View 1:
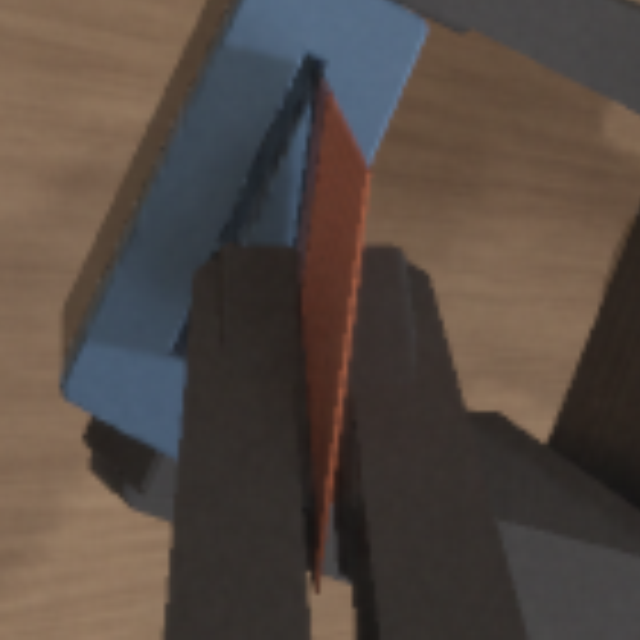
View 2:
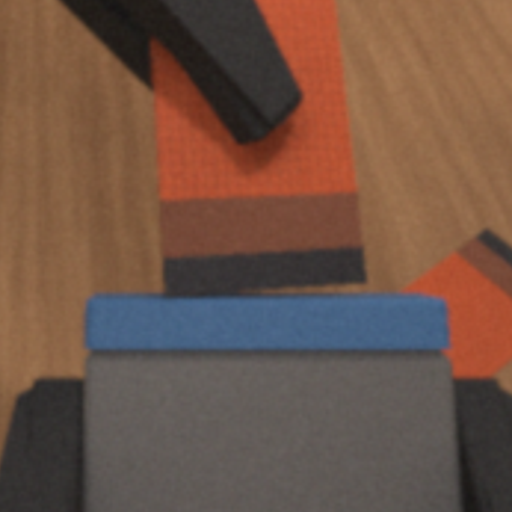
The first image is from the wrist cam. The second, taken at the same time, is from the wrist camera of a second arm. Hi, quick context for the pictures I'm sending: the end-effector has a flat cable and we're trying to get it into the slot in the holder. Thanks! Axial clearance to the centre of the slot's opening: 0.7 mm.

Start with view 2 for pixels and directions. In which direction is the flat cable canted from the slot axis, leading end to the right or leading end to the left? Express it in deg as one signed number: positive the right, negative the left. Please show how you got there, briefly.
Leading end at (268, 290)
10 mm back along its center line: (260, 196)
If it were straight, that would be at (265, 195)
The difference has a component of 5.2 px to the left
At about 8.74 px/mm, that's 5.2 / 8.74 = 0.6 mm
Its rear end leans asin(0.6 / 10) = 3° that way, so its leading end points to the right
Answer: 3
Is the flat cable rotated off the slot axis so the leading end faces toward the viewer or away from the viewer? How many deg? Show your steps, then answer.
If it were straight, the flat cable would be seen about 88° from end-on
It's seen about 89° from end-on
Its rear end leans 89 - 88 = 1° away from the viewer, so its leading end points toward the viewer
Answer: toward, 1 degree
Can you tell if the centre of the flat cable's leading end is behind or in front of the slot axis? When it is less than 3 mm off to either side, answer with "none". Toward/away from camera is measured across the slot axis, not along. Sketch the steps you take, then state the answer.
View 2: leading end at (268, 290), slot at (261, 295)
View 1: leading end at (298, 224), slot at (249, 204)
Let g be the gap along the axis, d the offset away from view 2's camera, and s the offset to the right in view 2
s ≈ 0.9 mm
In view 2 it looks 0.6 mm out along the axis: 1.0 g + 0.04 d = 0.6
In view 1 it looks 3.1 mm out along the axis: 0.21 g - 0.82 d - 0.53 s = 3.1
Solving: g = 0.8 mm, d = -4.2 mm
Answer: in front
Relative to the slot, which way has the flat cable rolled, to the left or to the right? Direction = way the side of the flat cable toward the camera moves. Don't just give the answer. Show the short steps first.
Across its leading end, its midline runs from (169, 297) to (362, 283)
Matched to the slot, that would run from (164, 296) to (373, 283)
So it's rolled about 18° to the right
Answer: right
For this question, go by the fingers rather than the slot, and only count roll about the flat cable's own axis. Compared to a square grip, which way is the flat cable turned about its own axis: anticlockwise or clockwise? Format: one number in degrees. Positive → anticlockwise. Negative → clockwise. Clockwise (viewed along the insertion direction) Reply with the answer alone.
-8
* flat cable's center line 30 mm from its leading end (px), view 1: (333, 344)
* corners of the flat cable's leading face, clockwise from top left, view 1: (315, 75), (321, 76), (282, 377), (275, 375)
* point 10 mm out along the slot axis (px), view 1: (261, 231)
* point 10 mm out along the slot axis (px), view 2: (258, 203)
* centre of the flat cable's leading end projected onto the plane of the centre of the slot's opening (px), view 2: (268, 297)
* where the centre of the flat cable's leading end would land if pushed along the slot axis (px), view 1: (297, 222)
